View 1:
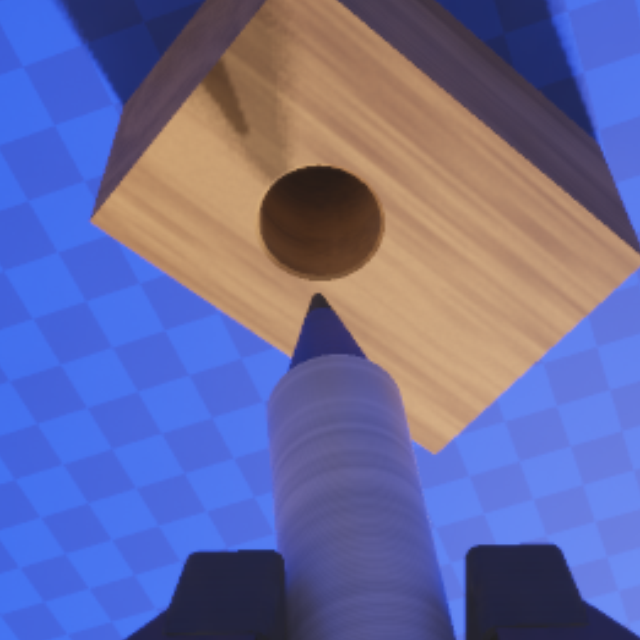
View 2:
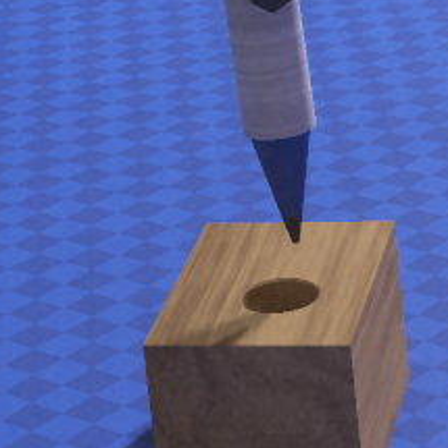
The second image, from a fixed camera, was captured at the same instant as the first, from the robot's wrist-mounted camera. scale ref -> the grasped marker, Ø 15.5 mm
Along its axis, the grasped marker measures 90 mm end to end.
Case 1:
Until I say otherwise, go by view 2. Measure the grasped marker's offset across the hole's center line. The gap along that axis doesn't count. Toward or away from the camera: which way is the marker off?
Away from the camera
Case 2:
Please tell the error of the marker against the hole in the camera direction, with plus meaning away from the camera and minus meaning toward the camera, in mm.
+1.9 mm
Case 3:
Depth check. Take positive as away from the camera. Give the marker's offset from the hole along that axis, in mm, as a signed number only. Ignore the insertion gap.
+1.9
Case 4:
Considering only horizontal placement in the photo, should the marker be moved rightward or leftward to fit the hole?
It should be moved leftward.
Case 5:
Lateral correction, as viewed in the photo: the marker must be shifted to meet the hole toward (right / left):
Left
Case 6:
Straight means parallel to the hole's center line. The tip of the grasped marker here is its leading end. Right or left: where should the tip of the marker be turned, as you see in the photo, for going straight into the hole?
left
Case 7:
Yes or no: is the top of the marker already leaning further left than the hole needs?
yes
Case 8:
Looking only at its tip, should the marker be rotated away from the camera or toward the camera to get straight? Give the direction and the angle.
Away from the camera, 4°
